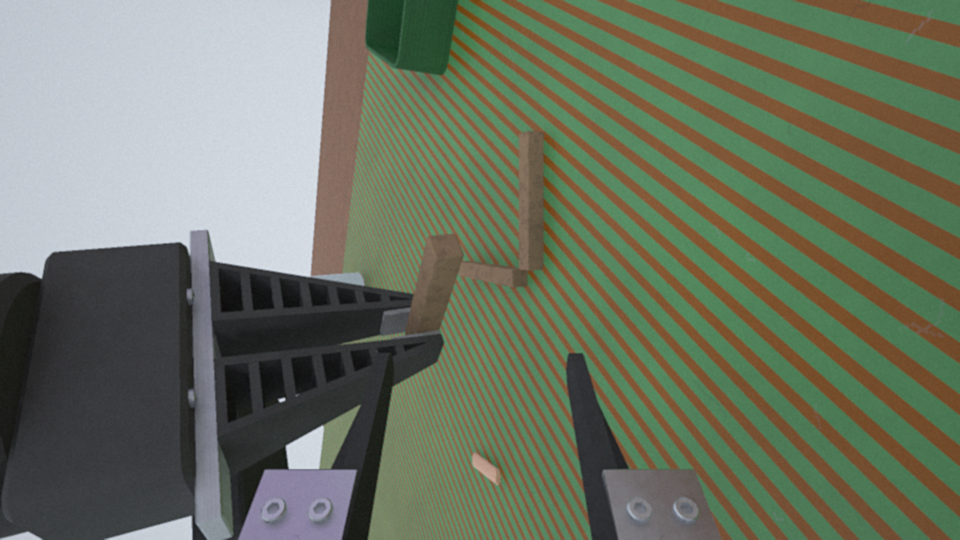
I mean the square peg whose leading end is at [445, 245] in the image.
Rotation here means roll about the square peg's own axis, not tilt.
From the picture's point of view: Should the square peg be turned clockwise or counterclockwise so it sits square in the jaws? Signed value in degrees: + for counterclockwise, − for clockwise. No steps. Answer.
0.0
